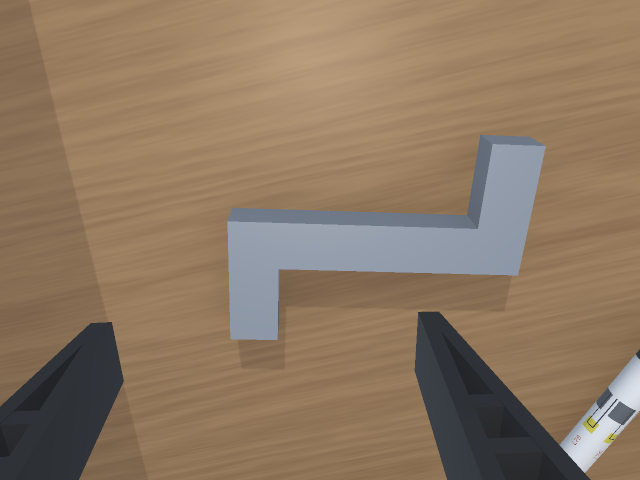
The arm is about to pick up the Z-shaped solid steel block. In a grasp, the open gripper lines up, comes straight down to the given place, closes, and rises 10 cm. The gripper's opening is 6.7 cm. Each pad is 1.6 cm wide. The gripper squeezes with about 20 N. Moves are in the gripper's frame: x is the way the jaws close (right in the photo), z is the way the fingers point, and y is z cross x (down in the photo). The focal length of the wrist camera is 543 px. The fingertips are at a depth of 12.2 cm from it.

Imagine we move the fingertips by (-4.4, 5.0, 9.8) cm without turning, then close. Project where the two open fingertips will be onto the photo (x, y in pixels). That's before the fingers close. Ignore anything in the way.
(105, 317) and (264, 311)

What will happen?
A finger hits the Z-shaped solid steel block on the way in.

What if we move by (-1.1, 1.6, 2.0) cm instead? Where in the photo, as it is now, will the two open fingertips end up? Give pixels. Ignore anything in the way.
(108, 359) and (357, 351)

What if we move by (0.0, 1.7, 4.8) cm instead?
(174, 307) and (384, 300)

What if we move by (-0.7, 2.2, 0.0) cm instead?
(104, 429) and (382, 419)

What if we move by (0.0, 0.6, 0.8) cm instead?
(132, 352) and (408, 343)

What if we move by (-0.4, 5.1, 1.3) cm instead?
(149, 475) and (386, 466)
